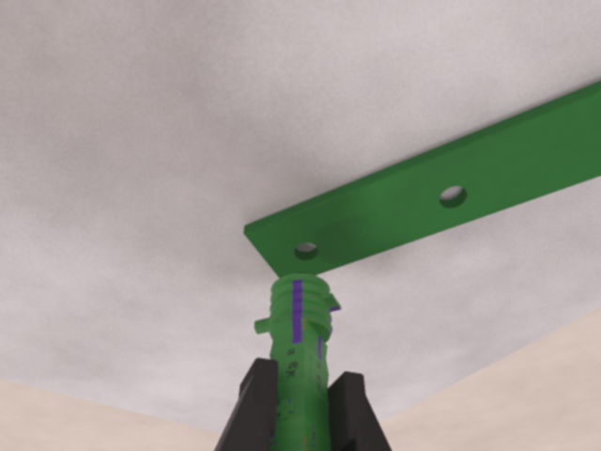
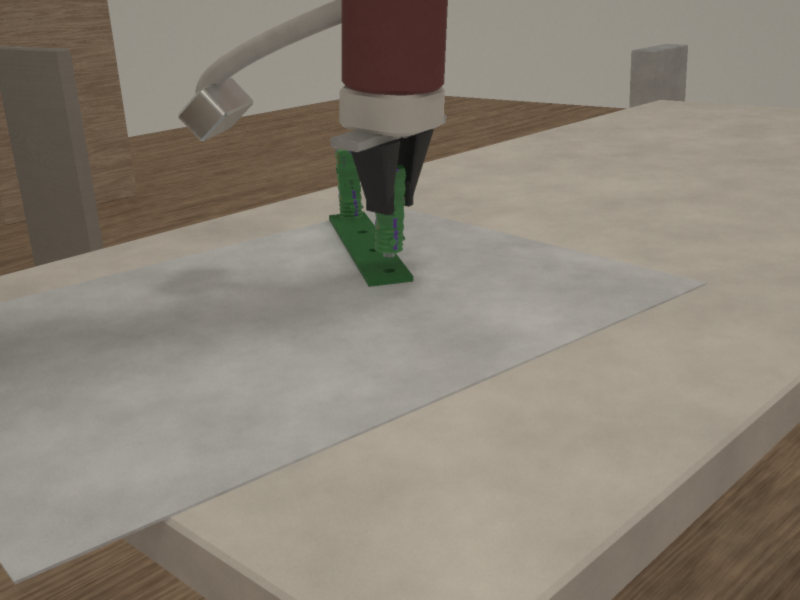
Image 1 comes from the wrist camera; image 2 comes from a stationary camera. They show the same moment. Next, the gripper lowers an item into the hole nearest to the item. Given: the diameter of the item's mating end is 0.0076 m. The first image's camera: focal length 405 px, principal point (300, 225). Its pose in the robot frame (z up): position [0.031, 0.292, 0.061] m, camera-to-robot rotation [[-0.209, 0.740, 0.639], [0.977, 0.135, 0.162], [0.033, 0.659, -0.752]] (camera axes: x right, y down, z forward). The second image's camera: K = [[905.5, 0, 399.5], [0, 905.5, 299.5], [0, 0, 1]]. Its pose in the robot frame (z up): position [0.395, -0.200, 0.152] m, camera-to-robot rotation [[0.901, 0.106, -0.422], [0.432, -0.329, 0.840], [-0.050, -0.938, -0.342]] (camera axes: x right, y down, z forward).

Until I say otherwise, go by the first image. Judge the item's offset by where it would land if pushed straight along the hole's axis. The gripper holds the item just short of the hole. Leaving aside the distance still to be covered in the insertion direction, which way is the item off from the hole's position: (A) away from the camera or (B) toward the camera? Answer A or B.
A
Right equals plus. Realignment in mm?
2.4 mm
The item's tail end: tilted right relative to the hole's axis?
no
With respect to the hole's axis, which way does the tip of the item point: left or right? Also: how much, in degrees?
2.1° right
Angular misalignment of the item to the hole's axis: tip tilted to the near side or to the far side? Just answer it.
near side
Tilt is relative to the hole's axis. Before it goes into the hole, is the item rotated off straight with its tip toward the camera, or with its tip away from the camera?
It's rotated with its tip toward the camera.
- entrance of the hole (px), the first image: (306, 251)
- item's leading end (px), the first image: (300, 278)
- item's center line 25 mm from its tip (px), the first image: (300, 349)
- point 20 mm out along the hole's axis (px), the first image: (309, 297)
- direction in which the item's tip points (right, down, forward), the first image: [0.00, -0.72, 0.69]
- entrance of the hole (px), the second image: (389, 270)
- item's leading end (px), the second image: (388, 255)
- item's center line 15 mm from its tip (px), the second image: (389, 234)
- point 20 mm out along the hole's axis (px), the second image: (387, 242)
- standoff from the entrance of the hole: 11.5 mm
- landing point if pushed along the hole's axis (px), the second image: (389, 271)
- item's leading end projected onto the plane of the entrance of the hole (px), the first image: (299, 253)
